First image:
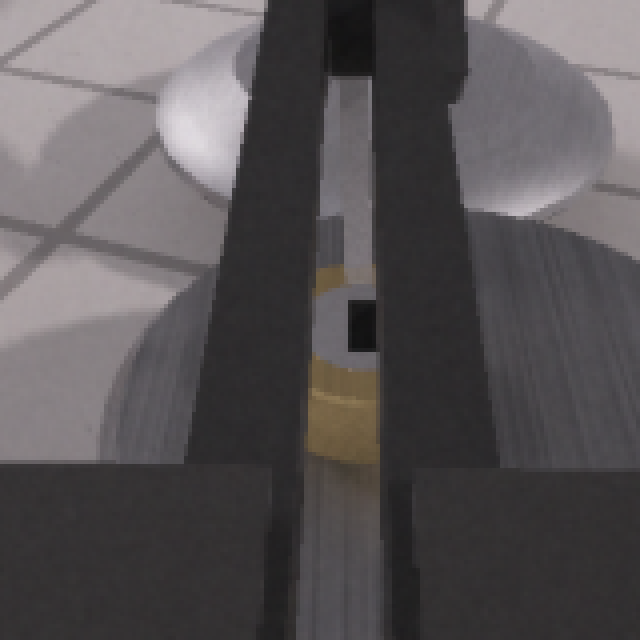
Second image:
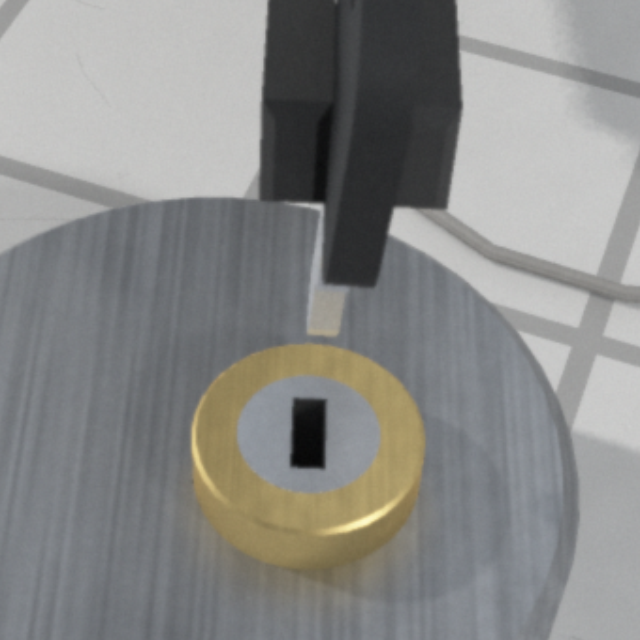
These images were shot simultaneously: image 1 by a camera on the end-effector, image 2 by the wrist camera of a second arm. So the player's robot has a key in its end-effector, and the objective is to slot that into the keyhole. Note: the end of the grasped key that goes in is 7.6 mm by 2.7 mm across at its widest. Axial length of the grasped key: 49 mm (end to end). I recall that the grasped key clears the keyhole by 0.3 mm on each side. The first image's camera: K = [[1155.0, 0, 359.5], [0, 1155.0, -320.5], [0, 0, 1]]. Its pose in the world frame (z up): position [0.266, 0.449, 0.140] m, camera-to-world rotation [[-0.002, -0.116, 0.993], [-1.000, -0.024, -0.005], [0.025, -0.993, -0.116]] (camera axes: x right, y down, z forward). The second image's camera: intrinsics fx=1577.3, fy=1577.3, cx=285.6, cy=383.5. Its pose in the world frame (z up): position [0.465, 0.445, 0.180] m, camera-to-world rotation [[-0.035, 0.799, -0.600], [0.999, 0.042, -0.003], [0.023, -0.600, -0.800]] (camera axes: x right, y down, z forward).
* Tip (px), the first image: (359, 278)
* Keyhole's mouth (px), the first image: (364, 325)
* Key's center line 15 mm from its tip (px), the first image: (354, 127)
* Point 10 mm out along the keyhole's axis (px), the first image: (366, 236)
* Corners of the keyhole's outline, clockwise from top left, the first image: (348, 300), (379, 300), (380, 352), (348, 351)
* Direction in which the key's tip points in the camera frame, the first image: [0.03, 1.00, -0.01]
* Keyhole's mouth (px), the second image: (308, 433)
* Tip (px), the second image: (321, 324)
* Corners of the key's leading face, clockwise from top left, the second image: (307, 313), (336, 315), (336, 336), (306, 334)
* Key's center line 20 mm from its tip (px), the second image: (344, 195)
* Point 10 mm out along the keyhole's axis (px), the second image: (312, 368)
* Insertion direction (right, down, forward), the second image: [-0.02, 0.60, 0.80]
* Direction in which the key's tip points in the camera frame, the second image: [-0.07, 0.49, 0.87]
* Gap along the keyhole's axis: 9.2 mm
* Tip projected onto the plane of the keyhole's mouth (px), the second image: (317, 384)
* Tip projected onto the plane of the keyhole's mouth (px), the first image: (357, 363)
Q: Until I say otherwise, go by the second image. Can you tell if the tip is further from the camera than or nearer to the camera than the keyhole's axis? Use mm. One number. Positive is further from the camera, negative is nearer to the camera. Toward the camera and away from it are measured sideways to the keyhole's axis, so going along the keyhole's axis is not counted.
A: 5.8
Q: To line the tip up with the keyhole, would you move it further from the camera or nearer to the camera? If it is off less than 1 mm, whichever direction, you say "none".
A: Nearer
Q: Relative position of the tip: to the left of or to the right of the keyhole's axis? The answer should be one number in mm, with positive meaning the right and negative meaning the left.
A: 0.6
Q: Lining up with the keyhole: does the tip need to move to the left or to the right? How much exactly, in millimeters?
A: 0.6 mm left
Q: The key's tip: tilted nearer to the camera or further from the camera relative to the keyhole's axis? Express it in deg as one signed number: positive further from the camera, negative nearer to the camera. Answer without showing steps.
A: 7
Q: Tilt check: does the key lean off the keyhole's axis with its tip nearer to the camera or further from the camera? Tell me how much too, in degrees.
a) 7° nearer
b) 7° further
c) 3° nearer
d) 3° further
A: b
